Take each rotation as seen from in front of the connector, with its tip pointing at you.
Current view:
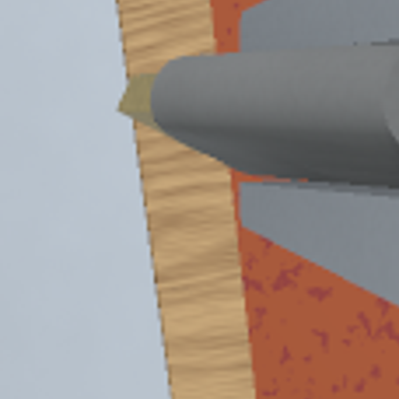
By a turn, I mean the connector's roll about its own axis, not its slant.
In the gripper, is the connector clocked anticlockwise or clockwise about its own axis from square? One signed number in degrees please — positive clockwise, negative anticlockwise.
-25.0
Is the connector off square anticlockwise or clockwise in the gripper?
Anticlockwise
